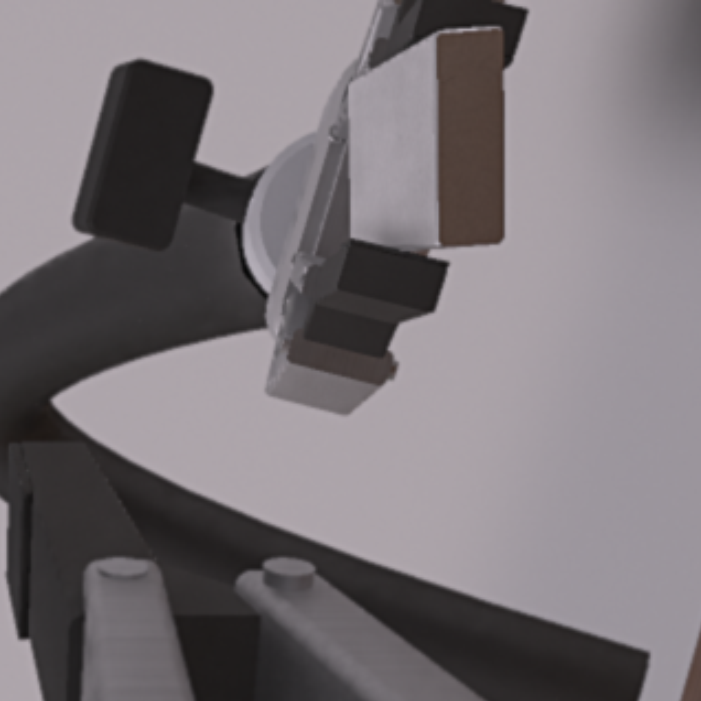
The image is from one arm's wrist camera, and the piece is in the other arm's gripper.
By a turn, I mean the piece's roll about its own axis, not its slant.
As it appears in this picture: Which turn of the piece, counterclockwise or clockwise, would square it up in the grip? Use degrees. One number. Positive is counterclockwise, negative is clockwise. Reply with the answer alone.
-18

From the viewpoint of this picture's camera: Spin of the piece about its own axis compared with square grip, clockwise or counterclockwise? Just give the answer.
counterclockwise

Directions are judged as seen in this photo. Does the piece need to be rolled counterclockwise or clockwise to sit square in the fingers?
clockwise

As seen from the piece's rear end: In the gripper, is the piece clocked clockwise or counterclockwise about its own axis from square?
clockwise
